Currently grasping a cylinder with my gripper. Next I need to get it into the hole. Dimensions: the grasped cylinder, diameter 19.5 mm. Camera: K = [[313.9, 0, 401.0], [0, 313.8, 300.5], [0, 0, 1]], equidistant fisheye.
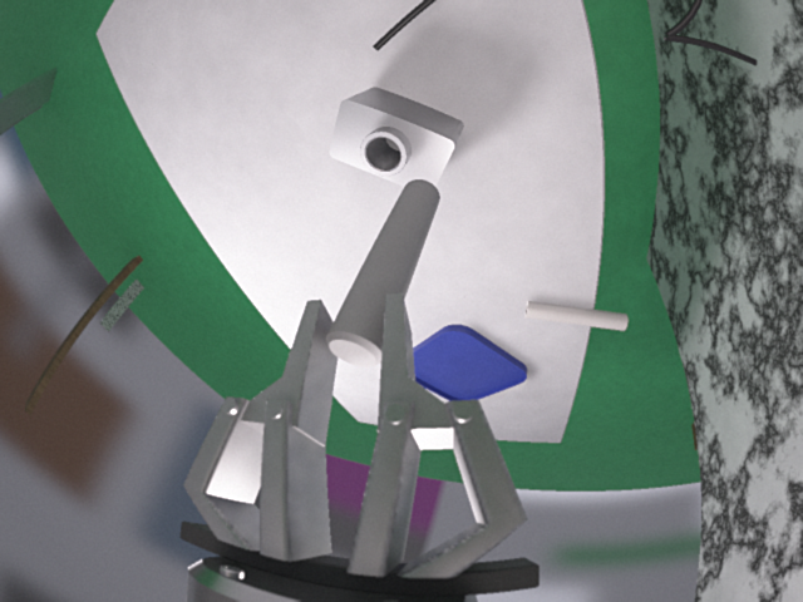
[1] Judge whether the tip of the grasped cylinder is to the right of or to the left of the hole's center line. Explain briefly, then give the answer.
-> Tip at [422, 194], hole at [382, 154]
Gap along the axis ≈ 45.0 mm
Pushed straight in, it lands at [438, 162]
Its miss has a component of 56.2 px to the right
Scale that way ≈ 1.53 px/mm
Offset = 56.2 / 1.53 = 36.7 mm
Final answer: Right
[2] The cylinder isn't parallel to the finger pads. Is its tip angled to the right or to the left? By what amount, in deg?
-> Right, 14°
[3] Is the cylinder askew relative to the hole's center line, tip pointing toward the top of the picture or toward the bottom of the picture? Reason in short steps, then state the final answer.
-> Tip at [422, 194]
50 mm back along its center line: [393, 258]
If it were straight, that would be at [392, 252]
The difference has a component of 5.9 px toward the bottom of the picture
At about 1.96 px/mm, that's 5.9 / 1.96 = 3.0 mm
Its rear end leans asin(3.0 / 50) = 3° that way, so its tip points toward the top of the picture
Final answer: Up
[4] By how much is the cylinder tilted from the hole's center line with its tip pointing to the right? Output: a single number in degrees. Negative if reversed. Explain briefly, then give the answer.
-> Tip at [422, 194]
50 mm back along its center line: [393, 258]
If it were straight, that would be at [392, 252]
The difference has a component of 0.7 px to the right
At about 2.47 px/mm, that's 0.7 / 2.47 = 0.3 mm
Its rear end leans asin(0.3 / 50) = 0° that way
Final answer: 0
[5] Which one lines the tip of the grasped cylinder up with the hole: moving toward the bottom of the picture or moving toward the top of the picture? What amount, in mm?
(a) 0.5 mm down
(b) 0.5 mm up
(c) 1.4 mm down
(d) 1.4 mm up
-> d
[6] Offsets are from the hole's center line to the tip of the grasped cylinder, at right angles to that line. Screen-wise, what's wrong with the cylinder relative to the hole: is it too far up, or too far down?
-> It's too far down on the screen.
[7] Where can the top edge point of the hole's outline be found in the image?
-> [382, 137]
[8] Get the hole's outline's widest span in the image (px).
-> 36 px
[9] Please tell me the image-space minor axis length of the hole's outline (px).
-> 32 px
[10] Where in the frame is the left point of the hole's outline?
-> [365, 153]
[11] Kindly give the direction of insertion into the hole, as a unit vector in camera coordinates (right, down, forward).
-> [0.28, -0.71, 0.64]
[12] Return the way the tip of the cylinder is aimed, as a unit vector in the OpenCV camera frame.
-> [0.27, -0.75, 0.60]
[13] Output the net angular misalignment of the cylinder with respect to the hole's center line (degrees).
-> 3°
